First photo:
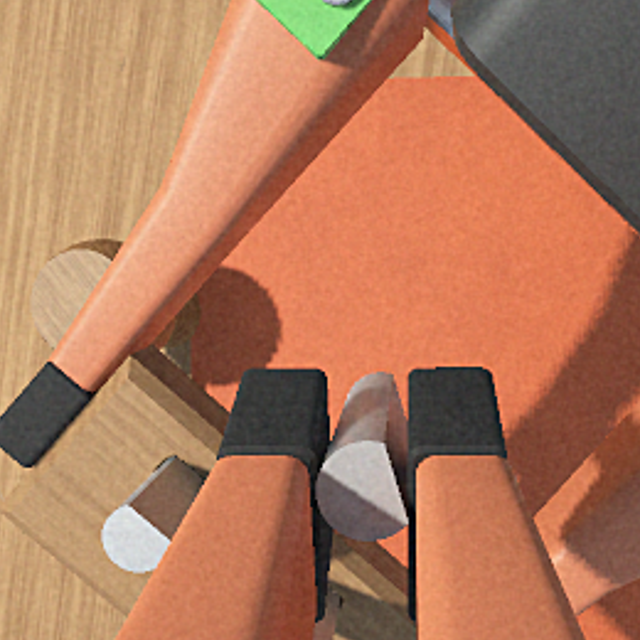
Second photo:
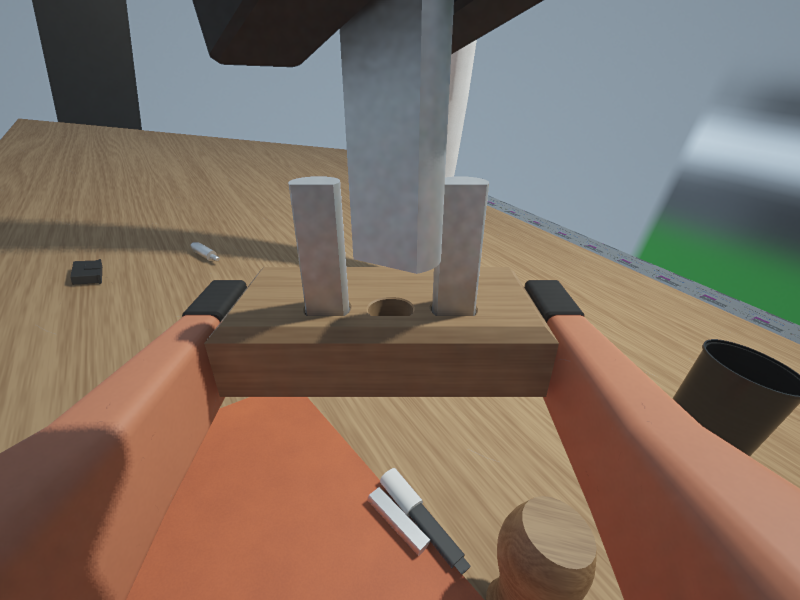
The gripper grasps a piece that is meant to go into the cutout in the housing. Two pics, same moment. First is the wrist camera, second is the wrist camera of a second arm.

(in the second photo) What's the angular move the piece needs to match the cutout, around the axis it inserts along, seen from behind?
31 degrees counterclockwise

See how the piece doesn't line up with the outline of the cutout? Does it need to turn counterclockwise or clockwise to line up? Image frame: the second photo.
counterclockwise

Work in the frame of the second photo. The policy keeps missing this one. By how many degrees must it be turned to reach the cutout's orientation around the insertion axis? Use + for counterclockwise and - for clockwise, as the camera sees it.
31°

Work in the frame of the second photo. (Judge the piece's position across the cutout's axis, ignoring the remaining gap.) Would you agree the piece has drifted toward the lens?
Yes

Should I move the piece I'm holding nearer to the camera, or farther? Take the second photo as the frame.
I should move it farther.

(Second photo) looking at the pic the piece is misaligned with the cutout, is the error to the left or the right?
to the right

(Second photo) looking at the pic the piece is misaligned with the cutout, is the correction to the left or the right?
to the left
